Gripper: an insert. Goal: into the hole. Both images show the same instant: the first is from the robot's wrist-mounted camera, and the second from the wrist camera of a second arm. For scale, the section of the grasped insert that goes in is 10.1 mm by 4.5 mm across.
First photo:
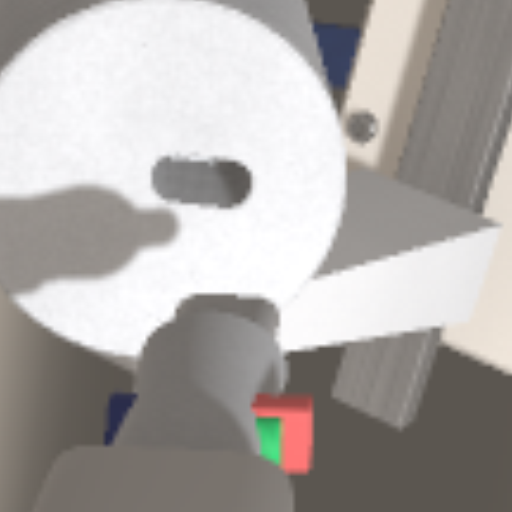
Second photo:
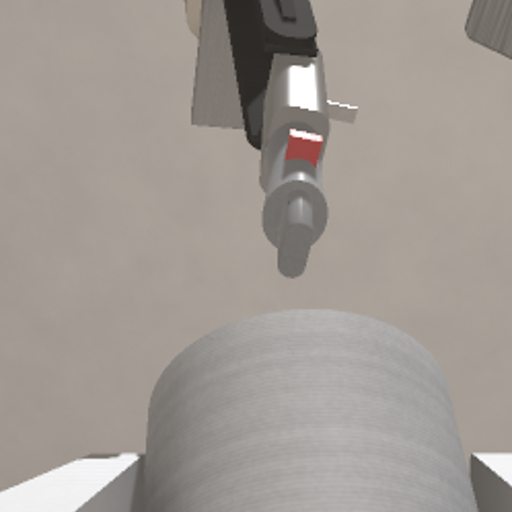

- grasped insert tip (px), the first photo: [228, 315]
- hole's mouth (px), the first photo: [201, 182]
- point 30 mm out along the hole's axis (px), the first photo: [215, 313]
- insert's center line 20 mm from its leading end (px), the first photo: [201, 405]
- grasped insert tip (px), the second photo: [295, 252]
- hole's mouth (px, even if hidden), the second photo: [314, 392]
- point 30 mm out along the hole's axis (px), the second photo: [299, 253]
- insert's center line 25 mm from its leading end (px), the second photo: [294, 185]
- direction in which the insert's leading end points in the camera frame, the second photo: [0.02, 0.59, -0.81]
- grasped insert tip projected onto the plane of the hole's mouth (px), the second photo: [308, 386]
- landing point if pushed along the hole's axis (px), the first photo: [212, 190]
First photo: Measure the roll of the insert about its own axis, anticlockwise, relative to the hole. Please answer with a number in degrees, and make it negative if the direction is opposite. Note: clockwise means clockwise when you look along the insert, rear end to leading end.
10.1
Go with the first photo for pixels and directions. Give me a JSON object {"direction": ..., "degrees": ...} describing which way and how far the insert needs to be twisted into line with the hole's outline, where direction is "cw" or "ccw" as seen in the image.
{"direction": "cw", "degrees": 10.1}
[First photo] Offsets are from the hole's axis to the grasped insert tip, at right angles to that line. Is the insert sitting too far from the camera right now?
Yes
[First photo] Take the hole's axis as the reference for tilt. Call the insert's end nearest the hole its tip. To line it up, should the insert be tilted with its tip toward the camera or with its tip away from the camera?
Tilt it 6.6° with its tip toward the camera.
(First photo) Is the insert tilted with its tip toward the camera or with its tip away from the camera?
It's tilted 6.6° with its tip away from the camera.
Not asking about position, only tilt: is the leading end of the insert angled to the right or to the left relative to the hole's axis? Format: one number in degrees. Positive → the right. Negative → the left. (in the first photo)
9.2
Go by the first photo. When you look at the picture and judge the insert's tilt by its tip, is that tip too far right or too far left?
The tip is too far right.
